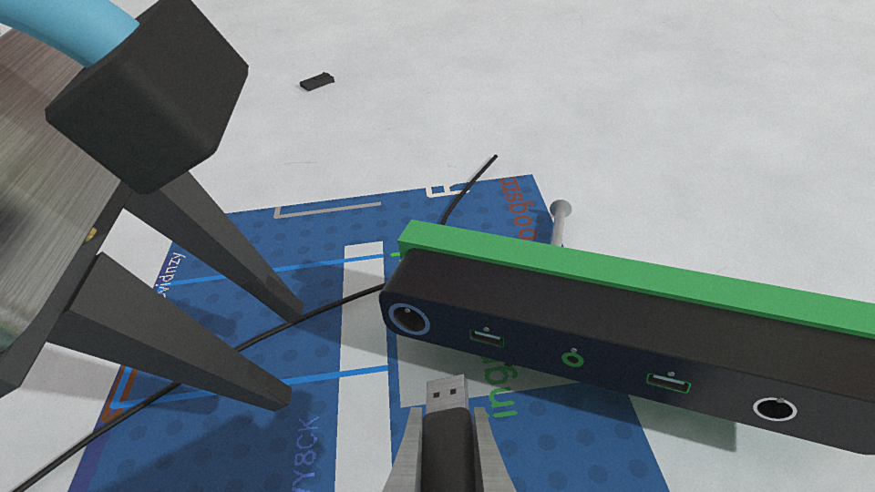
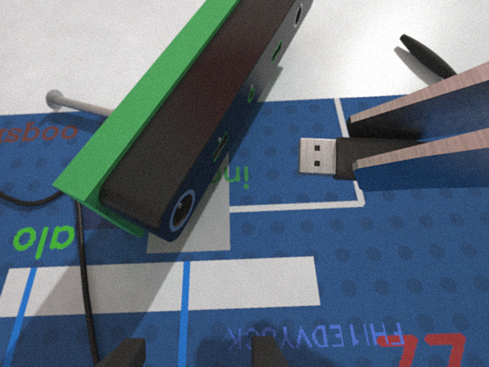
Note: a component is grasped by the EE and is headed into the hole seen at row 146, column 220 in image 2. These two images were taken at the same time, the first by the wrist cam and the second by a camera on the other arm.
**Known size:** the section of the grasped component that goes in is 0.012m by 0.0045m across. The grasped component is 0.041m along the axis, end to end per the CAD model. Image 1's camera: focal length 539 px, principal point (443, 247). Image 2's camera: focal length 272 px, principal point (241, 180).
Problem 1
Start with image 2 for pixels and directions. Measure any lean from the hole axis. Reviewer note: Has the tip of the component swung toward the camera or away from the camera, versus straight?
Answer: The tip has swung 11° toward the camera.

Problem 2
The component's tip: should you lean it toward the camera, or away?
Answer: away

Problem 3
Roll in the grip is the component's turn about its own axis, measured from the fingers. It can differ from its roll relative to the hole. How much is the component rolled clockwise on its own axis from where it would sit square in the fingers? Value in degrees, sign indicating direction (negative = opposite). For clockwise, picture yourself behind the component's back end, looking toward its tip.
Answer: -20

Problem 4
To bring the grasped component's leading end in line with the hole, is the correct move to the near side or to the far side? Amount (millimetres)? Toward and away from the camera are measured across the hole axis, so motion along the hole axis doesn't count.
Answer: 16.2 mm to the far side

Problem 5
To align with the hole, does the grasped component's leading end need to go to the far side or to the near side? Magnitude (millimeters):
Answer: 16.2 mm to the far side

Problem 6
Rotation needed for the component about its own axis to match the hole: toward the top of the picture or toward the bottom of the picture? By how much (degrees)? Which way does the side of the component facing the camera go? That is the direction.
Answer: 15° up

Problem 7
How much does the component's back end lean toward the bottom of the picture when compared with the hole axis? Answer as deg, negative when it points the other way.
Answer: -18

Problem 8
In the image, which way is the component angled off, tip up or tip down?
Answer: Tip down
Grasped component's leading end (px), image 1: (447, 381)
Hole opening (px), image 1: (486, 338)
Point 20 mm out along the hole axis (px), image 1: (469, 381)
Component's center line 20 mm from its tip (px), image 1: (447, 441)
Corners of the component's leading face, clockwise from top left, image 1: (426, 381), (463, 373), (468, 381), (431, 389)
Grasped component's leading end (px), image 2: (298, 156)
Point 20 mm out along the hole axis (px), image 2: (263, 163)
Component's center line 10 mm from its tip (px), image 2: (328, 158)
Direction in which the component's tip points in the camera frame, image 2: [-1.00, -0.05, 0.07]
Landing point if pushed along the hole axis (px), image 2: (213, 124)
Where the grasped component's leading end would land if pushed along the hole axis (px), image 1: (480, 305)

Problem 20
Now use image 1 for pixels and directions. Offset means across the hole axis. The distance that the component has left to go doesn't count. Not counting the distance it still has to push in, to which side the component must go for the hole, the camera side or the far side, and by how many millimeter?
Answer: To the far side, 16.5 mm.
